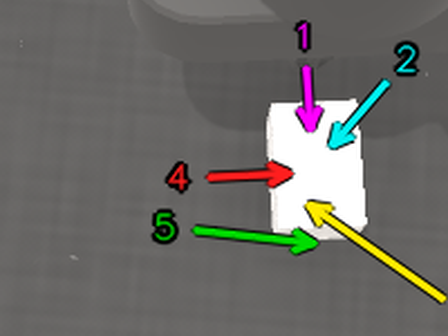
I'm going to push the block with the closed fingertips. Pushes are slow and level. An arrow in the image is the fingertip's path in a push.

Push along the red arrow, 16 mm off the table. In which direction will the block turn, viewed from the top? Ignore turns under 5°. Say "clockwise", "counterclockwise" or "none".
none
